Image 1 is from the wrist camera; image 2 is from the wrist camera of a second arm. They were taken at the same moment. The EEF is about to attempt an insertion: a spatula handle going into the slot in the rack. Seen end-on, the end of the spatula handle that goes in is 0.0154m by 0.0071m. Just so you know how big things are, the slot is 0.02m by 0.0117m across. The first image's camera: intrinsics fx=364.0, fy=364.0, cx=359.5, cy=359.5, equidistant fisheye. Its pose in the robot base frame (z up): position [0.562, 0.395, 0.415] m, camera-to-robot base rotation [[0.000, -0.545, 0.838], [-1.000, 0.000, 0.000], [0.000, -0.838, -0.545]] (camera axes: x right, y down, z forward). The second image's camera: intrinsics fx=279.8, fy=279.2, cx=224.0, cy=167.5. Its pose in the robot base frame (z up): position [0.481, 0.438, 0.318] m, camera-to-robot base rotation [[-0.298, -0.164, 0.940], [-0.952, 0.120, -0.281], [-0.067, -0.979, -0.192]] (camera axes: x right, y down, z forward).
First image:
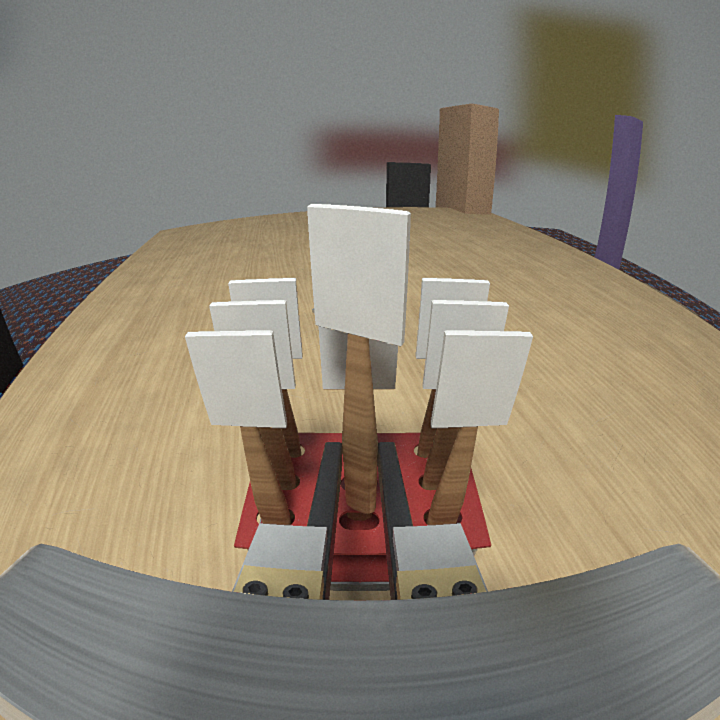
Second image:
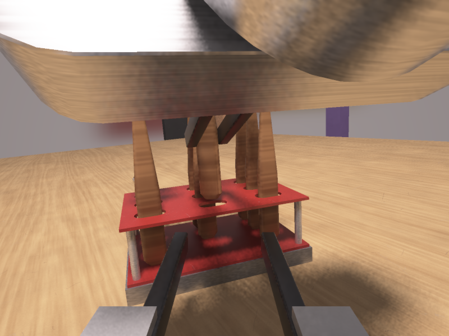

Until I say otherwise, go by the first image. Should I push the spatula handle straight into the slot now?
No. Twist the spatula handle 27° counterclockwise, as seen from its upper end. Shift the spatula handle 6 mm toward the camera. Then push it straight in.
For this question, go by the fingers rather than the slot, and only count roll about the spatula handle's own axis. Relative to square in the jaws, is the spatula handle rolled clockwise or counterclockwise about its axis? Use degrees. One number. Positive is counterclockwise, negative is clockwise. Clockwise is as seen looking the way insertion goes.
-27
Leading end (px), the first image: (360, 508)
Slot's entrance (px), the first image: (359, 519)
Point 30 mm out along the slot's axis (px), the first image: (359, 483)
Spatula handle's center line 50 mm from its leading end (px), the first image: (359, 441)
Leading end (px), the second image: (211, 198)
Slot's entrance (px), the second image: (212, 203)
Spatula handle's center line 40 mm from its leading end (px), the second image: (206, 141)
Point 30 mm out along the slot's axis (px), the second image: (209, 160)
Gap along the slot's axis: 2 mm
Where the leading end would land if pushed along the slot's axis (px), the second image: (211, 201)
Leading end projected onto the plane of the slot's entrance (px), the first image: (360, 510)
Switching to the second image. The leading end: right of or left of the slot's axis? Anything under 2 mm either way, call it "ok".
ok
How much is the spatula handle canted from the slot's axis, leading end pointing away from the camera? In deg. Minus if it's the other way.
2
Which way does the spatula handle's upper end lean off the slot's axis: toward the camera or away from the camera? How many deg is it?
Toward, 2°
